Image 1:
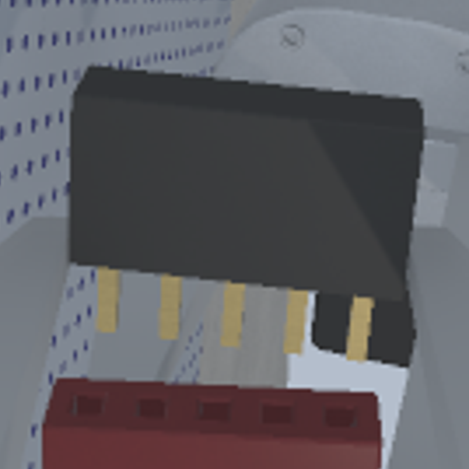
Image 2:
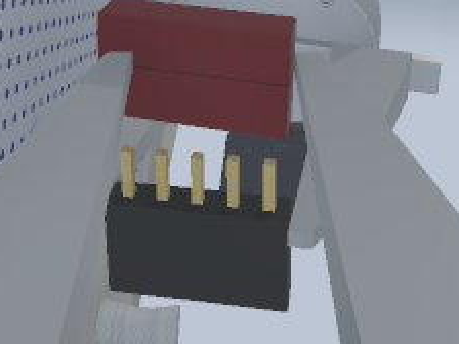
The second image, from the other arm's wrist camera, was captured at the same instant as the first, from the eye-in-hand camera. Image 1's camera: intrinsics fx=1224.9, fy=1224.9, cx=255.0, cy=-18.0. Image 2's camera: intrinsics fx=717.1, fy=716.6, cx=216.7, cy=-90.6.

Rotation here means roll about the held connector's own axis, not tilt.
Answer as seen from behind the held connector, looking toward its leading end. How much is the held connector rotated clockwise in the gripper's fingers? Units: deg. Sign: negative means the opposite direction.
5

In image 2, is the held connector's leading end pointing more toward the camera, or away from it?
toward
